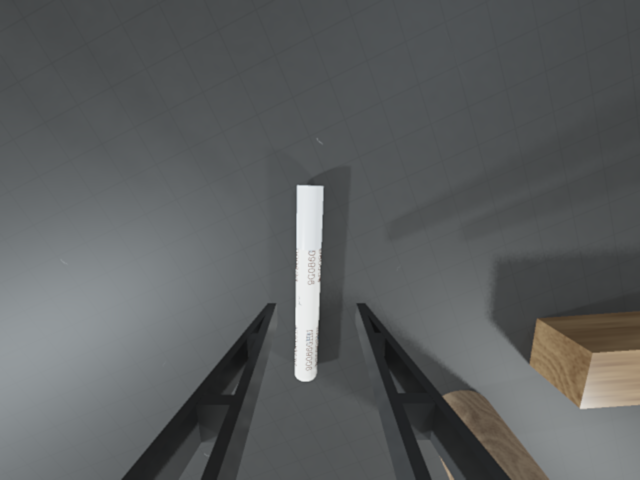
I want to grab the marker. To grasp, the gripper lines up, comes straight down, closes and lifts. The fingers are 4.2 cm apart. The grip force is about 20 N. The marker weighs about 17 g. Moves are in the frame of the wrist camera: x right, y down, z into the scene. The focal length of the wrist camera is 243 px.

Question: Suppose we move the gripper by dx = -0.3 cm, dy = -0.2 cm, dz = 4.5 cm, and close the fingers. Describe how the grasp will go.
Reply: It's held firmly, and lifts cleanly.
